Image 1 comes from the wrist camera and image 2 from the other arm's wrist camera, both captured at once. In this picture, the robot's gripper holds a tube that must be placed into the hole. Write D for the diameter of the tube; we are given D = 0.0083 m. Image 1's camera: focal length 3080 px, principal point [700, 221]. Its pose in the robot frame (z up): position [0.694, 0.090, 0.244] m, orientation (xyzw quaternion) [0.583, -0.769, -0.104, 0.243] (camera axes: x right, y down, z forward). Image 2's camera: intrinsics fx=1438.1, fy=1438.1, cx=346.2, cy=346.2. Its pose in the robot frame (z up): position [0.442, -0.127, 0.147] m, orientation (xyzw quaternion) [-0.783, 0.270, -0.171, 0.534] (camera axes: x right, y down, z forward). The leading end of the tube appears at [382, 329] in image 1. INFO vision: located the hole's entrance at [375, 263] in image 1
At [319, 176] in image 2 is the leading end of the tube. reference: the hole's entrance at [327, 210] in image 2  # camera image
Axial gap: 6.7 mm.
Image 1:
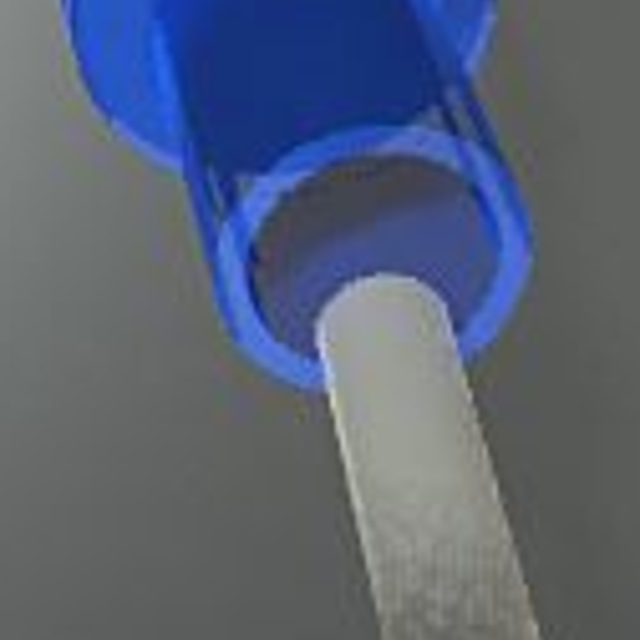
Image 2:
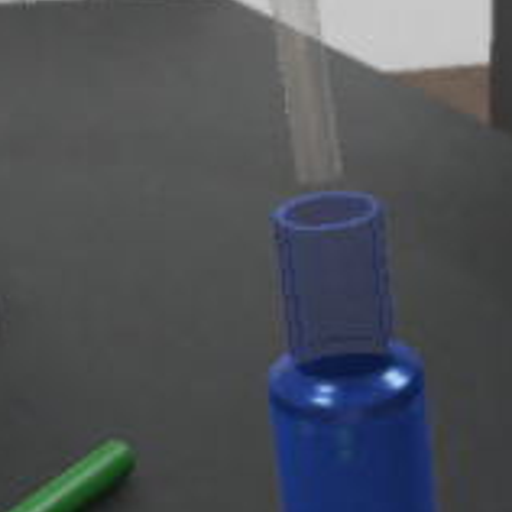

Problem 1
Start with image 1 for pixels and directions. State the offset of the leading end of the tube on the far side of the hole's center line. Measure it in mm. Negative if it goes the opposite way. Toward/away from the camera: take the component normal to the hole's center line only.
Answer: +0.4

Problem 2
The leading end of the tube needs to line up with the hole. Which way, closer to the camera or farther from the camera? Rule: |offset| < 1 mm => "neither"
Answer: neither

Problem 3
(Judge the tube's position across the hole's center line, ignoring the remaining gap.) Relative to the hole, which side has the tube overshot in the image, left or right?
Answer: Left

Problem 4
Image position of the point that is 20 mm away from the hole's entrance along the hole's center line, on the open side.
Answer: [437, 441]

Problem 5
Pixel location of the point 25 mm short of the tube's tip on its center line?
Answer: [446, 580]

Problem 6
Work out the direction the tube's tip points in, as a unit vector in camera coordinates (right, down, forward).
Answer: [-0.23, -0.54, 0.81]

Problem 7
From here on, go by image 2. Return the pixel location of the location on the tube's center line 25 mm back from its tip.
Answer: [300, 45]

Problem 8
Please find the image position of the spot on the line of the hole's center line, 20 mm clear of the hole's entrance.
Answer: [316, 108]

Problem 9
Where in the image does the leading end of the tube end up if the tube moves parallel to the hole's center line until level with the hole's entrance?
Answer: [322, 210]

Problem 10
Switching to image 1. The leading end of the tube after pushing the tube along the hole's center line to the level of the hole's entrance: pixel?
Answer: [363, 272]

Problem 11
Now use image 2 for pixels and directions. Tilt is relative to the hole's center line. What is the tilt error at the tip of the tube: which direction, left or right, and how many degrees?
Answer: Right, 2°

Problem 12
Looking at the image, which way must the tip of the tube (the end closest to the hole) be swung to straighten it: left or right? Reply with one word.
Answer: left

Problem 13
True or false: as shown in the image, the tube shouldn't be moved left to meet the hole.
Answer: True

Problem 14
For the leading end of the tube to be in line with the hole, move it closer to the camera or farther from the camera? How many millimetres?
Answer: closer, 0.5 mm
